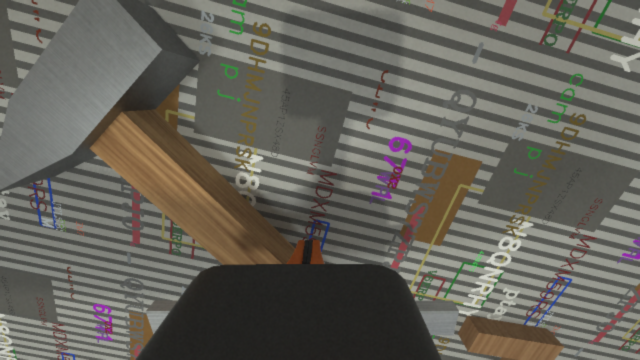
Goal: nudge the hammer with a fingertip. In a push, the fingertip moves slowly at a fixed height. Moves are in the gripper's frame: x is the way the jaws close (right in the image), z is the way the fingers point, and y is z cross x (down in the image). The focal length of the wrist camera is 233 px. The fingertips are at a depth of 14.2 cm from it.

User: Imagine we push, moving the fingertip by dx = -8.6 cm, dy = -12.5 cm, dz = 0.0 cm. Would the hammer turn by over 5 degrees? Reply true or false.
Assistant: true
